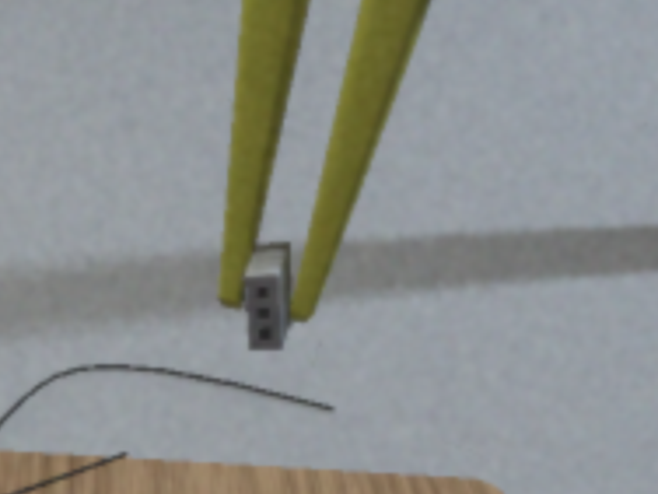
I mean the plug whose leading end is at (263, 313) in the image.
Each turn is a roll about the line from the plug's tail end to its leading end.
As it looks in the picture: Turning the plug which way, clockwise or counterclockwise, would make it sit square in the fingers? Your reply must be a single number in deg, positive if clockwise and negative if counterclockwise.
14
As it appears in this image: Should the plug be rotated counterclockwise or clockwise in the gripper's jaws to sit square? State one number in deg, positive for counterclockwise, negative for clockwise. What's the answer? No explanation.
-14
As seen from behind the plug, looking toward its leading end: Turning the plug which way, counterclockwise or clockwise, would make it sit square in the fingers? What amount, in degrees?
14 deg counterclockwise
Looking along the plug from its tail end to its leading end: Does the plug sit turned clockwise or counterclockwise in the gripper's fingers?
Clockwise
